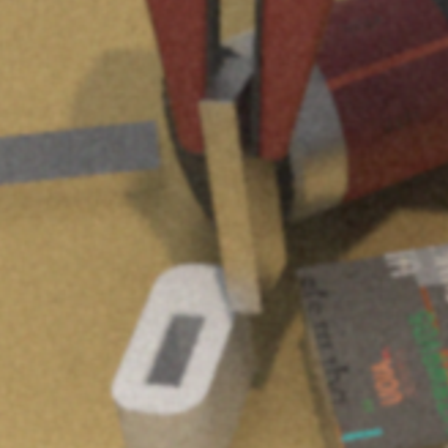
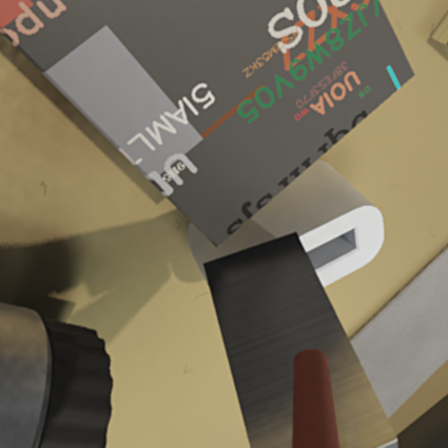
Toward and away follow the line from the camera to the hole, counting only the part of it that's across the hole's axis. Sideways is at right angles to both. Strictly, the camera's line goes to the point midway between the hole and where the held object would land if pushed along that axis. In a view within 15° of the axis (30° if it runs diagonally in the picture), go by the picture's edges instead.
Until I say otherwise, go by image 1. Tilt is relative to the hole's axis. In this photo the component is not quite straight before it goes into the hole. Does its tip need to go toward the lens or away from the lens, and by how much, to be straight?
Away from the lens, 10°
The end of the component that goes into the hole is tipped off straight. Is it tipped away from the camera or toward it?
toward
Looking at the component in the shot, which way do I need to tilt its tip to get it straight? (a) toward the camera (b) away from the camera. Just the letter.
b
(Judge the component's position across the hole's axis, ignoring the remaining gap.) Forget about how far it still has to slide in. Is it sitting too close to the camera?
No
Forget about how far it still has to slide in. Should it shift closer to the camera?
Yes
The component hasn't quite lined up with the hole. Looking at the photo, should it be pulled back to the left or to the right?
It should be pulled back to the left.
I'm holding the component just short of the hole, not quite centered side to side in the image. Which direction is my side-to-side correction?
Leftward.
